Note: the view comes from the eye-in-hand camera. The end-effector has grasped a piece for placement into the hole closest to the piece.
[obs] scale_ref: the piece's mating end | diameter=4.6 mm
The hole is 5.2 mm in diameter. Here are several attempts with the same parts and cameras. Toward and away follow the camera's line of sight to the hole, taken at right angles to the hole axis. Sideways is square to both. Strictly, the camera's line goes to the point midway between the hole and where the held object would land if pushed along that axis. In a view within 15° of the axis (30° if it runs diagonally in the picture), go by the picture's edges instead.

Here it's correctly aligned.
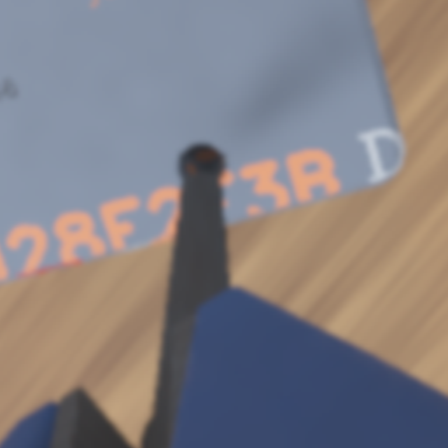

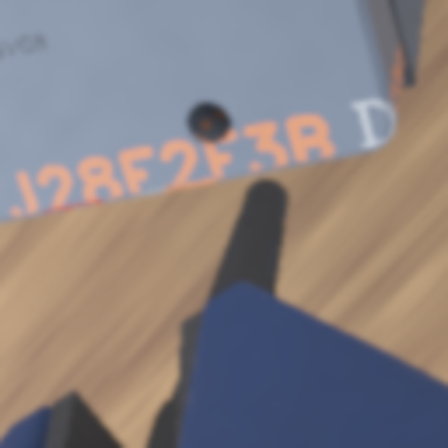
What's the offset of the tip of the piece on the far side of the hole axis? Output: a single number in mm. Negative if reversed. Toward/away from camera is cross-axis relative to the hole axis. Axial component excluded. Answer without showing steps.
-4.1
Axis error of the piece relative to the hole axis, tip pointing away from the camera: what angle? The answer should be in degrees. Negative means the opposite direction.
+4
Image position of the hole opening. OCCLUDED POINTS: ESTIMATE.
[209, 123]

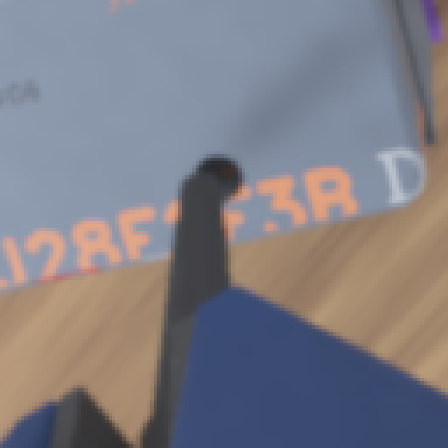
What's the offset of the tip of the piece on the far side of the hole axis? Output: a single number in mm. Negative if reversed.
-0.2
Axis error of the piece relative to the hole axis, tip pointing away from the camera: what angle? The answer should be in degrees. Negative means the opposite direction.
-1
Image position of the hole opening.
[218, 178]

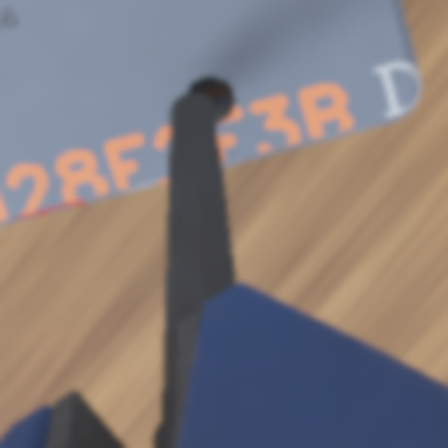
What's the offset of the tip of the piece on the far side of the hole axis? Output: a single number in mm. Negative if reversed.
-0.3
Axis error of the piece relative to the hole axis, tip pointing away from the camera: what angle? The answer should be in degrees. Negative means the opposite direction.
-11
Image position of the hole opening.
[210, 101]

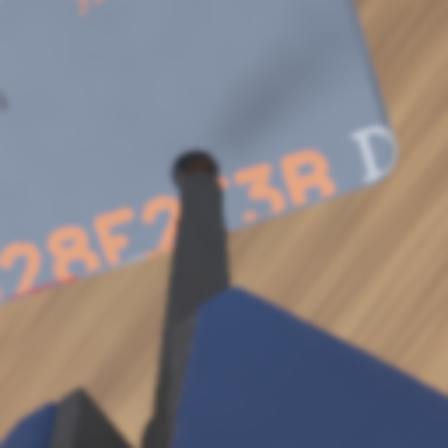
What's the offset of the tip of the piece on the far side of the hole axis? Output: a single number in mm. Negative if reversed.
+0.2
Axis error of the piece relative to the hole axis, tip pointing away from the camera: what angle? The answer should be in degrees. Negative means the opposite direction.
-4
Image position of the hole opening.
[196, 173]

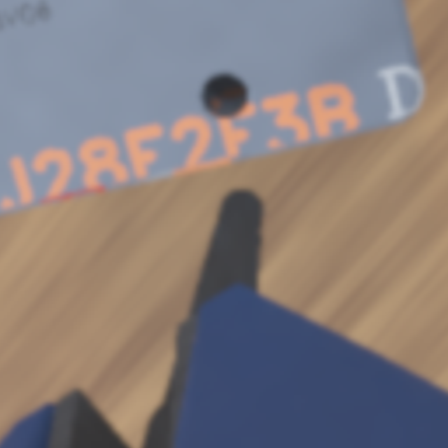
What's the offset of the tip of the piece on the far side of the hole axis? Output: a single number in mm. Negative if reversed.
+7.9
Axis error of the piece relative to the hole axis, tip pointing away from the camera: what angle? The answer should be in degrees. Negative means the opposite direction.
-2
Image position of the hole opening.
[225, 96]

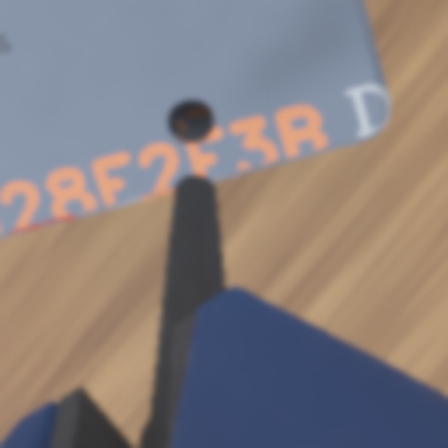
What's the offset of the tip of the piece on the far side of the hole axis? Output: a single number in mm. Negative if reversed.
+3.8
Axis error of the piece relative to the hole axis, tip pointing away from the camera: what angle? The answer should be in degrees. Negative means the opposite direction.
0
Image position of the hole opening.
[191, 122]

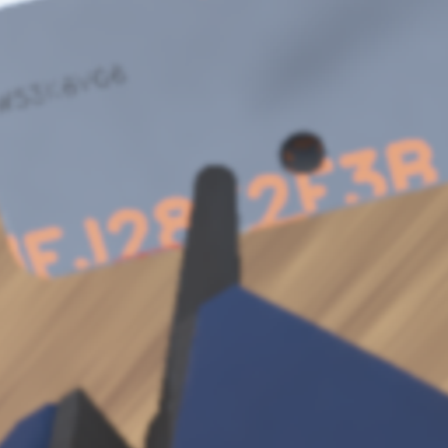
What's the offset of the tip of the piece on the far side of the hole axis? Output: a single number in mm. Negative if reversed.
-1.6
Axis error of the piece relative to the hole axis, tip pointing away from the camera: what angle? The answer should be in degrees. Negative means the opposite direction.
-1
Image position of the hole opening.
[302, 154]
